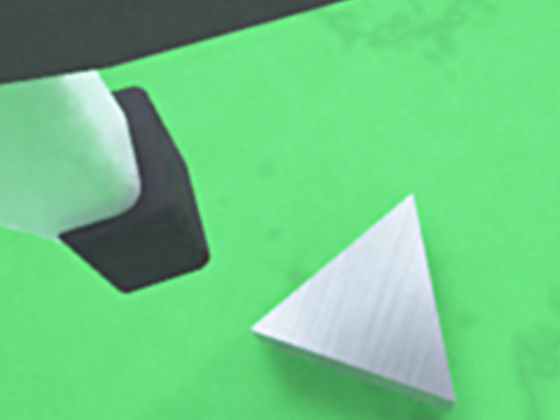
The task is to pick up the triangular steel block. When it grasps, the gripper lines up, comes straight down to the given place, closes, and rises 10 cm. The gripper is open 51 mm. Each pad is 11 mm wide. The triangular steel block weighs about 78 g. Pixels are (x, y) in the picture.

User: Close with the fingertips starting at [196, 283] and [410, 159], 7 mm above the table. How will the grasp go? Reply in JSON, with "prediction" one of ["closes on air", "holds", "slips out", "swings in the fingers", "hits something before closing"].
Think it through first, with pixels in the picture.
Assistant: Way in: clear.
Between the pads: nothing. They close 4 mm to the side of it.
Answer: {"prediction": "closes on air"}
